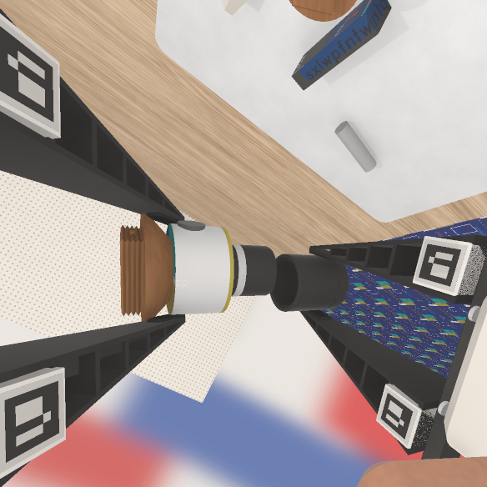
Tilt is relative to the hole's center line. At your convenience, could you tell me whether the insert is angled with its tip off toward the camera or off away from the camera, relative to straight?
Toward

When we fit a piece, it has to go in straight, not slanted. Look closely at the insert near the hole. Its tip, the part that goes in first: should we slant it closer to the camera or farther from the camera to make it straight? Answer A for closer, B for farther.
B

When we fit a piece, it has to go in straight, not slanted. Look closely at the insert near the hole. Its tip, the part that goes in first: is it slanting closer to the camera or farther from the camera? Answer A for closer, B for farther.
A

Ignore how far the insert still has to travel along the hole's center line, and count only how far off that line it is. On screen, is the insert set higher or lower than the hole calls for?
higher

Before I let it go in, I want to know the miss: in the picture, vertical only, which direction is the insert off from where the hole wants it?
Up

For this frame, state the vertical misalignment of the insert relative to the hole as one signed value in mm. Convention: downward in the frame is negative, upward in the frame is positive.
+6.8 mm
